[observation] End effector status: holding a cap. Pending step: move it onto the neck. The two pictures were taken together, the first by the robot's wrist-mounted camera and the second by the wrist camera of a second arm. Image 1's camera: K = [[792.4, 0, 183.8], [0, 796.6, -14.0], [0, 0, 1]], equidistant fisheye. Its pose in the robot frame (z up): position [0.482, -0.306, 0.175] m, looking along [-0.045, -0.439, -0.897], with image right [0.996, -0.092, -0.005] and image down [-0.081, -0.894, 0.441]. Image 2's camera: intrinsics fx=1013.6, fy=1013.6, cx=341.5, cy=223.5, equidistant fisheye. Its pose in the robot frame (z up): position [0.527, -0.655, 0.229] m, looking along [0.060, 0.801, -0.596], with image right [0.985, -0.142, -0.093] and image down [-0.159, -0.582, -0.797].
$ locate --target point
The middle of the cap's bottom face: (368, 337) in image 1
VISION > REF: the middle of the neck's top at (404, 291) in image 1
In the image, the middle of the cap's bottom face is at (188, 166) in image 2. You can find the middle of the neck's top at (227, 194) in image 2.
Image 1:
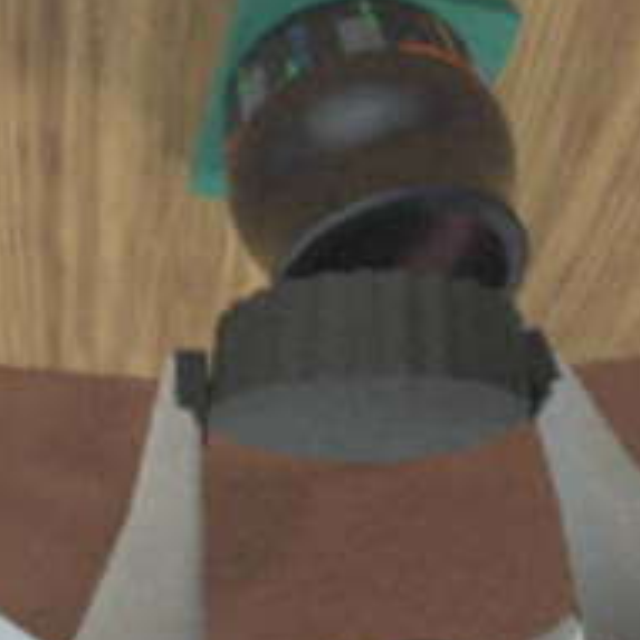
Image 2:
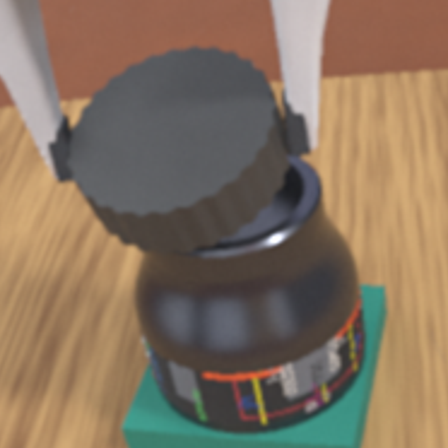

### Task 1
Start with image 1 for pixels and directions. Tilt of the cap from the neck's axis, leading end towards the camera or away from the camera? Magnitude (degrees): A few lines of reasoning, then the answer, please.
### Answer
If it were straight, the cap would be seen about 53° from end-on
It's seen about 68° from end-on
Its rear end leans 68 - 53 = 15° away from the camera, so its leading end points towards the camera
Answer: Towards, 15°
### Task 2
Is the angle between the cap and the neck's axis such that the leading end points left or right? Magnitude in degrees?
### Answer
Right, 12°
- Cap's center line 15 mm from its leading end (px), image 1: (367, 414)
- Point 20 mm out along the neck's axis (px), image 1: (426, 372)
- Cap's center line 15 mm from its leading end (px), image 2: (171, 131)
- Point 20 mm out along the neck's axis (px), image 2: (215, 132)
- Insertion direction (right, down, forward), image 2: [0.09, 0.80, 0.60]
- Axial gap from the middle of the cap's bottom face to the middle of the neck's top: 10.6 mm
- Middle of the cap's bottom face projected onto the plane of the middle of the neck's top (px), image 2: (195, 198)
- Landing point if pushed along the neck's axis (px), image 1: (359, 295)
